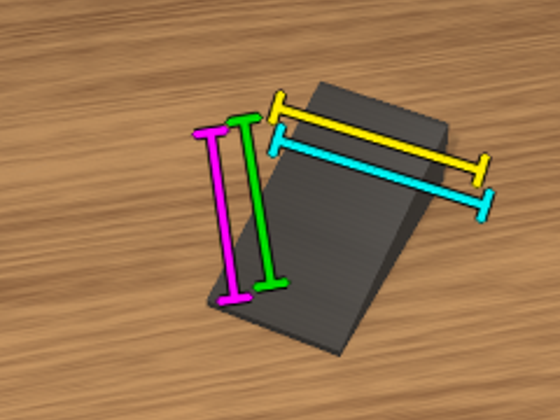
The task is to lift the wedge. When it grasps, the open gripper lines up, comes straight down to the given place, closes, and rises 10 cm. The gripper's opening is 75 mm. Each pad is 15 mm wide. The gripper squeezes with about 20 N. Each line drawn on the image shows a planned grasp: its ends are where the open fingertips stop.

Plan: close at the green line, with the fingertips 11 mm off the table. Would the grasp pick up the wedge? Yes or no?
No
